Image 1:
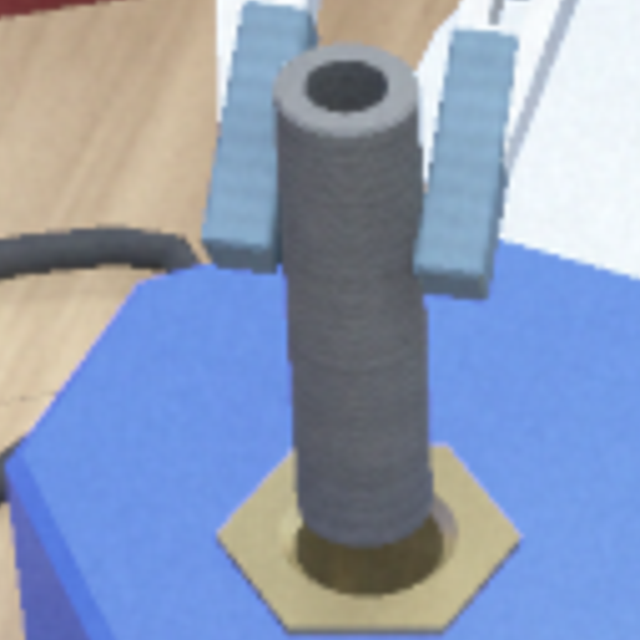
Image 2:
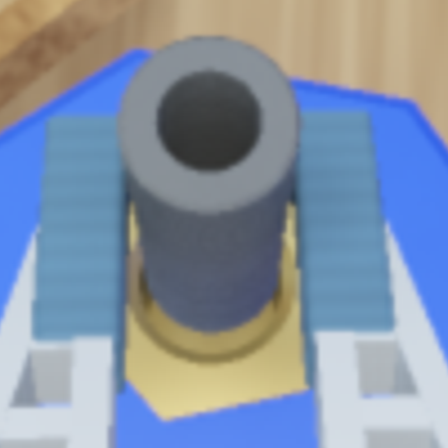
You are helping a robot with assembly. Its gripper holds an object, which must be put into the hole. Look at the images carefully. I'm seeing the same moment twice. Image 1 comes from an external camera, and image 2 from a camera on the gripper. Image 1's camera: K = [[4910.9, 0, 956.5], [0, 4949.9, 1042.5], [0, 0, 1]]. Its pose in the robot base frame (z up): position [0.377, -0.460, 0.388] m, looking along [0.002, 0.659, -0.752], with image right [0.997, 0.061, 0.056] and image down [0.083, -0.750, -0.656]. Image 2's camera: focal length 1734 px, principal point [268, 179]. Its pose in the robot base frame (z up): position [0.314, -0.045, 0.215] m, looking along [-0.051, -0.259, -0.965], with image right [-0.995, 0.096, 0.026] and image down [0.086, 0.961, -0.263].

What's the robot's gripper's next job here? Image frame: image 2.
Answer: It's lined up and straight, so guide it straight in.
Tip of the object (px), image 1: [364, 499]
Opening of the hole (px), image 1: [368, 534]
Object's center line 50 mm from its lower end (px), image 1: [347, 113]
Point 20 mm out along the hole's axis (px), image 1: [362, 389]
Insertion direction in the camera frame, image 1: [-0.06, 0.66, 0.75]
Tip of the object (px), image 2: [212, 267]
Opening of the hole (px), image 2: [210, 279]
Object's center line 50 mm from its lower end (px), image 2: [209, 133]
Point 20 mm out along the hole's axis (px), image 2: [209, 237]
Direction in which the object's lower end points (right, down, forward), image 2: [-0.03, 0.26, 0.97]
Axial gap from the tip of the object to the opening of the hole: 5 mm
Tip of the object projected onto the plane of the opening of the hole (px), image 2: [212, 277]
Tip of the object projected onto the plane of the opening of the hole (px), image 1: [366, 535]
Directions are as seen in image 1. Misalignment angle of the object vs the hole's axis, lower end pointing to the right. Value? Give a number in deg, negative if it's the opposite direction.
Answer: 0
